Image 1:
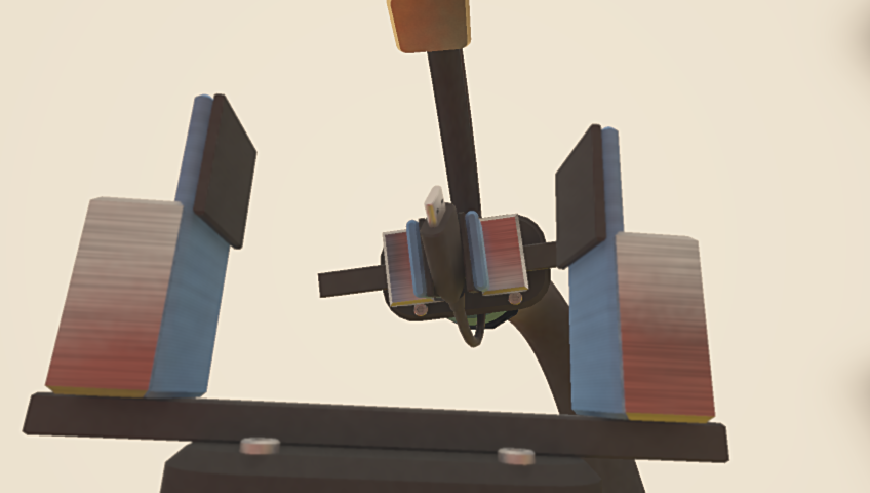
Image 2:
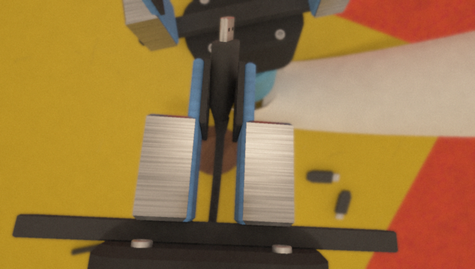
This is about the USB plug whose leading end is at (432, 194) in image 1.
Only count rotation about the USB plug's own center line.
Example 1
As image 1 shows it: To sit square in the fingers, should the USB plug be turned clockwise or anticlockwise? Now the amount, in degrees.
anticlockwise, 18.3°
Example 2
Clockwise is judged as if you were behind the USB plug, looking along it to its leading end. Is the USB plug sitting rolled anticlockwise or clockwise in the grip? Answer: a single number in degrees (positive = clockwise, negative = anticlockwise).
-18.3
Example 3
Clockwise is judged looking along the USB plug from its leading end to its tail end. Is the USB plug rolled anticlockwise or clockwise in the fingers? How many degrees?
clockwise, 18.3°
